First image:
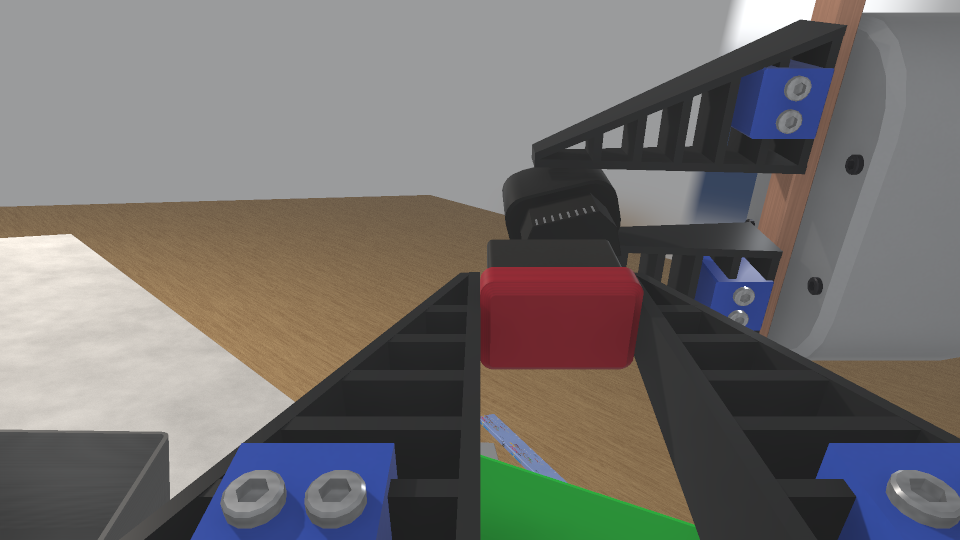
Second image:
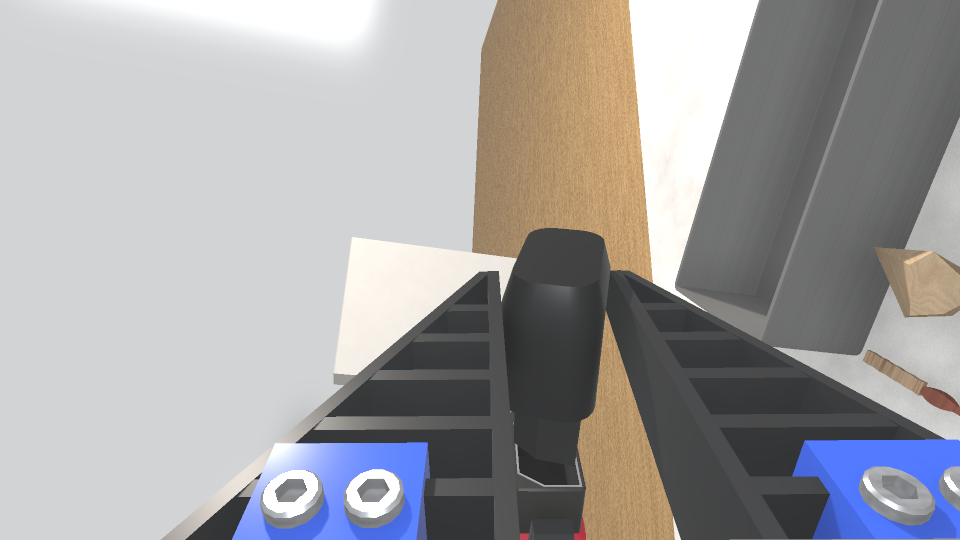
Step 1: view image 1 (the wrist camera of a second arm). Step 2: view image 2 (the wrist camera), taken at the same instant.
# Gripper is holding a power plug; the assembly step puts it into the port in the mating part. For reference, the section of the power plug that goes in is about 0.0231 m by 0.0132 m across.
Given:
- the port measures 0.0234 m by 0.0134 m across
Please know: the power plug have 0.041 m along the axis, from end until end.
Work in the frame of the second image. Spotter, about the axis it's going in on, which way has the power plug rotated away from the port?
Clockwise

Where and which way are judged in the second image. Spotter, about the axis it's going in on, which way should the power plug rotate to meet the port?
Counterclockwise

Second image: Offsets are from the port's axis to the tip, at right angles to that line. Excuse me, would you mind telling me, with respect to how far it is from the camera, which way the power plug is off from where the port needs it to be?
Too near the camera

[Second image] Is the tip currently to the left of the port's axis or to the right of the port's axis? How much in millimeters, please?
0.8 mm right

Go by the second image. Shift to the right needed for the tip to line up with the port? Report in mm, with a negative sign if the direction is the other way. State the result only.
-0.8
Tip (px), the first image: [570, 243]
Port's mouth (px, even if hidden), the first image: [546, 272]
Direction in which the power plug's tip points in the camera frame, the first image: [0.00, 0.47, -0.89]
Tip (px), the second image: [550, 422]
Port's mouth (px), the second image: [544, 446]
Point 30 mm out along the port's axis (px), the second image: [552, 345]
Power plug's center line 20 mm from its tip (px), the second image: [554, 347]
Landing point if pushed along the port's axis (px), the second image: [546, 470]
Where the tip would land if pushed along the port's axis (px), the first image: [580, 270]
